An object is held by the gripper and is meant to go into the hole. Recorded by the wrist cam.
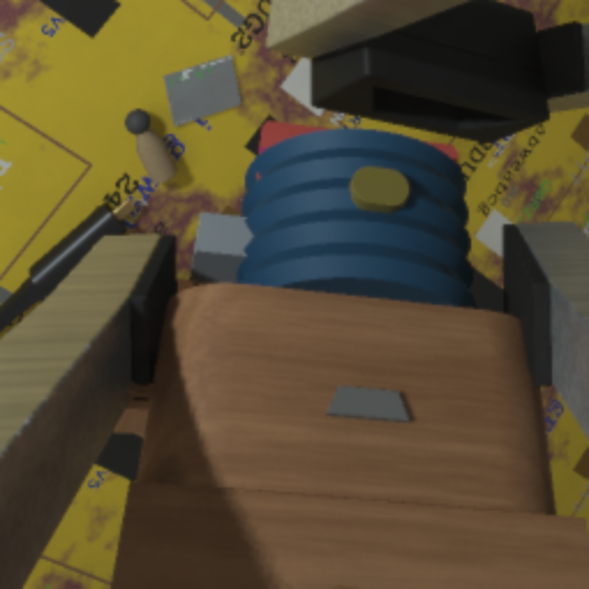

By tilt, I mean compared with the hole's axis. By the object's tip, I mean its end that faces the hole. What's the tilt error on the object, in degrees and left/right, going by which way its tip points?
2° right

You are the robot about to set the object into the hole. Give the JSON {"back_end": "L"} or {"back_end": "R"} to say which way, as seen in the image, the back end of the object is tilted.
{"back_end": "L"}

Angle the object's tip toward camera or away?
toward

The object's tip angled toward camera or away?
away

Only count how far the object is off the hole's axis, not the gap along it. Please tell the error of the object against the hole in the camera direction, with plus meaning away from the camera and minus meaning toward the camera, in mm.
-11 mm

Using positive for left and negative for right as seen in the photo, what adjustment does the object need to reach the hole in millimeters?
-15 mm

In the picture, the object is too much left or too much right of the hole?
Too much left

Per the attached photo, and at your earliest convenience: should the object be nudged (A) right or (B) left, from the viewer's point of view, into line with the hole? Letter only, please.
A

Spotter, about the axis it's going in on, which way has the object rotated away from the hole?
Counterclockwise
